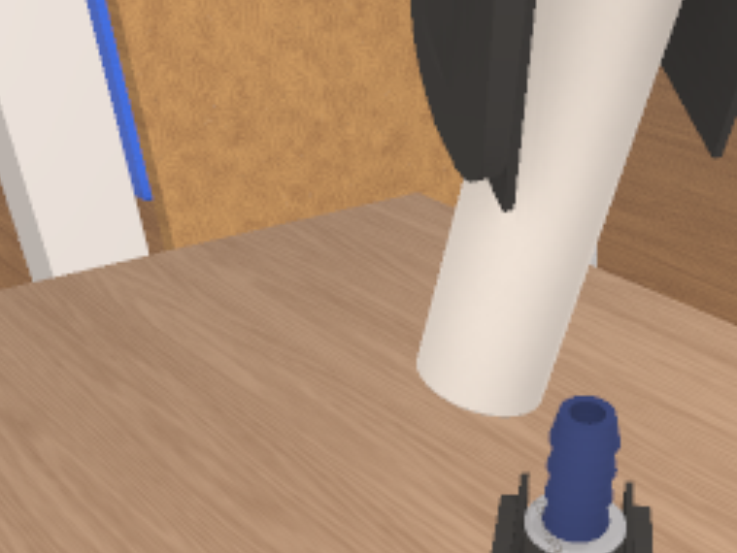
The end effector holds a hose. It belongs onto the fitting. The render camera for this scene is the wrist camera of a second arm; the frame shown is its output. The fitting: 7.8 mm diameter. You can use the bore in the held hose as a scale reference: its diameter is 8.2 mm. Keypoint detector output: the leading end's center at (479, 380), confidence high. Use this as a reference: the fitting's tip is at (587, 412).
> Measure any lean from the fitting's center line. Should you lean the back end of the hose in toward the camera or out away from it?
toward
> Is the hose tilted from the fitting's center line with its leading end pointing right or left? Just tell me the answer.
Left
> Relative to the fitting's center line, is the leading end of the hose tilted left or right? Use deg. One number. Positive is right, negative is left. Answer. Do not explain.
-13.5
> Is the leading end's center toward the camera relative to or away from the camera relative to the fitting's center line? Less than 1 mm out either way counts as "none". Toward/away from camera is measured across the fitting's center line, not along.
none
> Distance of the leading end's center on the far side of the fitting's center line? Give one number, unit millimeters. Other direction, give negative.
-0.6
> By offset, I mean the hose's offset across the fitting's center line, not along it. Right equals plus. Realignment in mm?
11.2 mm
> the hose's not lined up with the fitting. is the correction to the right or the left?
to the right
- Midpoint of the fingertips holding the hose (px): (580, 115)
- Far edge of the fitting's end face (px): (587, 395)
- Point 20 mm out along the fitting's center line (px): (606, 236)
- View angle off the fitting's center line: 53.0 deg
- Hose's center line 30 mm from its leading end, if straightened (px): (484, 73)
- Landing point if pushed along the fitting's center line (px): (479, 407)
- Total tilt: 14.9 deg
